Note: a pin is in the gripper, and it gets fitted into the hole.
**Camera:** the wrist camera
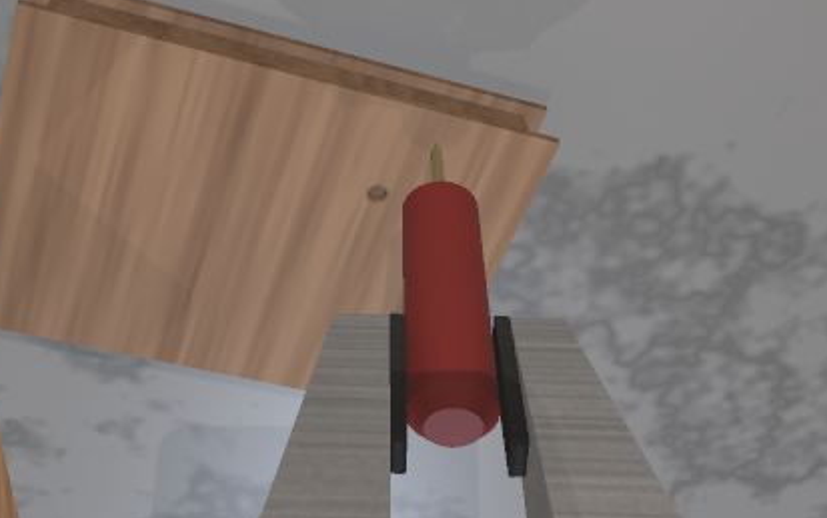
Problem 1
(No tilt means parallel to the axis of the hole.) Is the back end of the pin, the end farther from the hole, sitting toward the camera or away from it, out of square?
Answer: Away from it
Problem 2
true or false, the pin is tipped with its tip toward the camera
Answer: true
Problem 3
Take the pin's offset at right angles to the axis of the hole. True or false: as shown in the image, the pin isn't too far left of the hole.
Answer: True
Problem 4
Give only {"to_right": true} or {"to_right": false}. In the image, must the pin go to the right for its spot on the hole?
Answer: {"to_right": false}
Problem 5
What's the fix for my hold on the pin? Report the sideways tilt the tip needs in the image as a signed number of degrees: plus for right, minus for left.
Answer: -4°
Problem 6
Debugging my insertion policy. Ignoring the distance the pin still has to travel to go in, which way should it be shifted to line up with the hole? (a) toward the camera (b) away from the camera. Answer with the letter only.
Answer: b
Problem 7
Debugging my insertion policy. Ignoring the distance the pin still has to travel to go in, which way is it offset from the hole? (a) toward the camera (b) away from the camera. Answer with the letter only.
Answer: a
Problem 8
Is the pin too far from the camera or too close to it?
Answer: Too close to the camera, by 9.0 mm.
